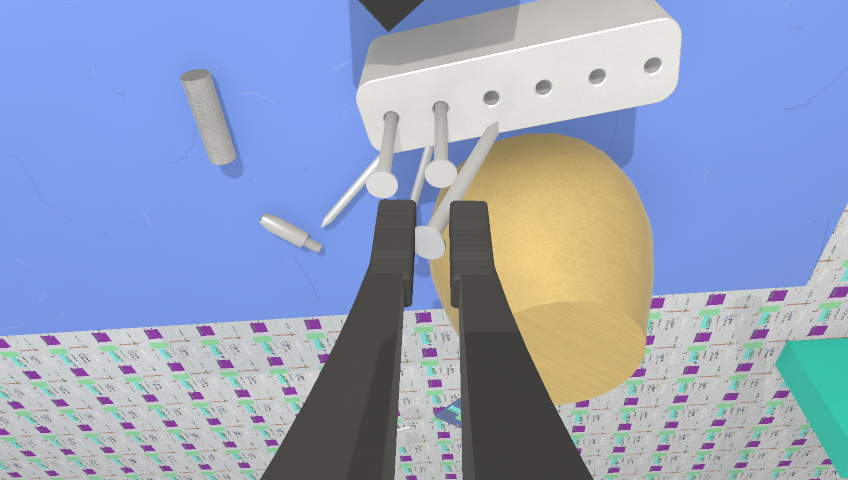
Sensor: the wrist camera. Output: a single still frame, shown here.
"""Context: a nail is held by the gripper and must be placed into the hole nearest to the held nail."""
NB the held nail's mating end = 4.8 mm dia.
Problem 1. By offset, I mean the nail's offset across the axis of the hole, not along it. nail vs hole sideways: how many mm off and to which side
1 mm, right

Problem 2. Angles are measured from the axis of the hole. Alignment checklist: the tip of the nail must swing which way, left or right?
left

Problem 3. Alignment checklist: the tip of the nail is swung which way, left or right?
right

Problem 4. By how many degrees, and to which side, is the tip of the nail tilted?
20° to the right
